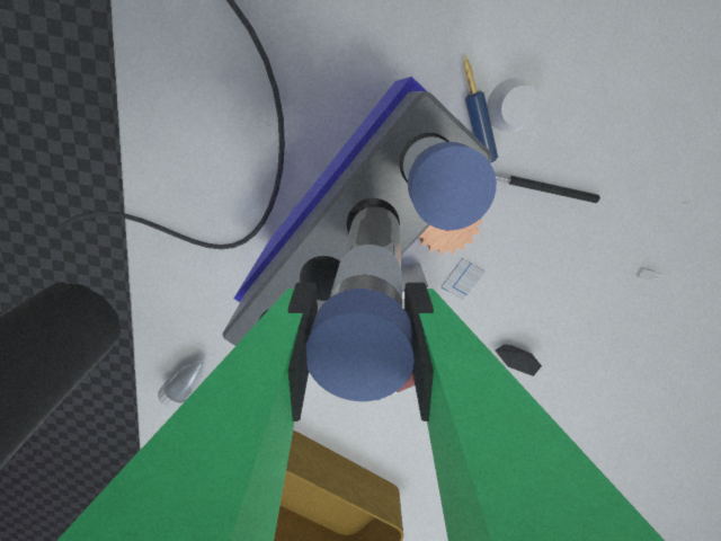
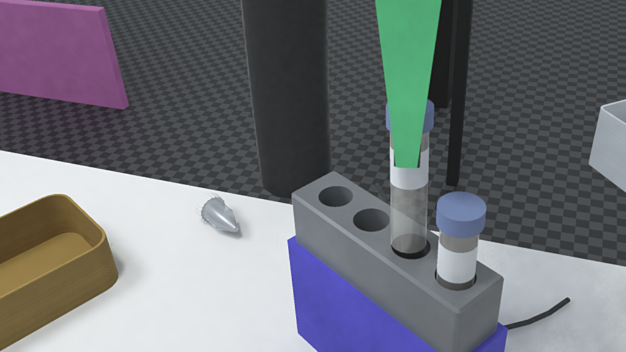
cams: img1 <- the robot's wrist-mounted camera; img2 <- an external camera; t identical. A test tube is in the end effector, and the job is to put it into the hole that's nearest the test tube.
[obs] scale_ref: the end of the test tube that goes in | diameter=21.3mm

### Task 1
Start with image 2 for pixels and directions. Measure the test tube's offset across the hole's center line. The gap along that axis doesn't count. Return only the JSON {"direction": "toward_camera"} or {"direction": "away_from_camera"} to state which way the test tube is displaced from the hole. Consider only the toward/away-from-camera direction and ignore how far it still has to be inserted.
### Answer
{"direction": "toward_camera"}
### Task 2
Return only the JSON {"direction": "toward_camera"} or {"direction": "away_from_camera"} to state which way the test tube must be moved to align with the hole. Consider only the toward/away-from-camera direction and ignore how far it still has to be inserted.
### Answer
{"direction": "away_from_camera"}
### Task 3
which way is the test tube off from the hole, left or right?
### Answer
left
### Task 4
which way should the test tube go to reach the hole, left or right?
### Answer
right
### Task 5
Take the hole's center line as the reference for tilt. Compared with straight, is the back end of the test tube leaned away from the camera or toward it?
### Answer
Away from the camera
